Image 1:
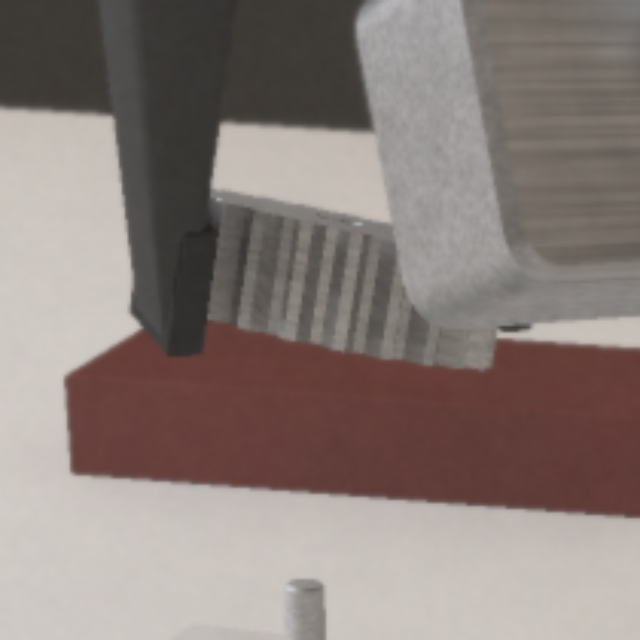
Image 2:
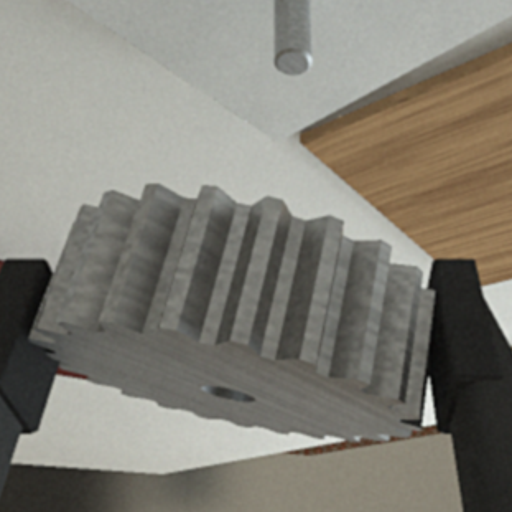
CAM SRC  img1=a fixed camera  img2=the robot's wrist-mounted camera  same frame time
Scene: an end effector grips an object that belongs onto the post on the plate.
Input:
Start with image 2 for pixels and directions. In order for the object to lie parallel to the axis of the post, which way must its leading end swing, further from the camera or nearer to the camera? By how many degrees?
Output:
further, 1°
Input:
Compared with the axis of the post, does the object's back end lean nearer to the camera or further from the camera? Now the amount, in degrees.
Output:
further, 1°
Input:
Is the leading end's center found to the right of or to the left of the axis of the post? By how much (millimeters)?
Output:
left, 5.3 mm
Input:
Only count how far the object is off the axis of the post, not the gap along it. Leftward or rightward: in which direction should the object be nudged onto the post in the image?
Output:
Rightward
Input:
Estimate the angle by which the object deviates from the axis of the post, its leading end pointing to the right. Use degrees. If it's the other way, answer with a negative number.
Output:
12
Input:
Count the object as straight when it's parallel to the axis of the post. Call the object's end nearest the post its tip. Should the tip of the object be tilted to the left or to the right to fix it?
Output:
The tip should be tilted to the left.
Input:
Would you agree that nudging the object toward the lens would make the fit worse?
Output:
No
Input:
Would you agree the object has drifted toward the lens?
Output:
No
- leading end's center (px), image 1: (323, 331)
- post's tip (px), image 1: (304, 583)
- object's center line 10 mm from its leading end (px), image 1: (335, 257)
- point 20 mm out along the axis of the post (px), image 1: (300, 444)
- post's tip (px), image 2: (293, 64)
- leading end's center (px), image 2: (255, 284)
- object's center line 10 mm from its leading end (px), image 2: (238, 356)
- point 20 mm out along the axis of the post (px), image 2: (294, 178)
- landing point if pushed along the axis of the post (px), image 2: (258, 75)
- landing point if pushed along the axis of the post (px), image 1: (329, 574)
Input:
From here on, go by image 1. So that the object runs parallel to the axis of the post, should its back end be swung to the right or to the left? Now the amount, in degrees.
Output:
left, 11°
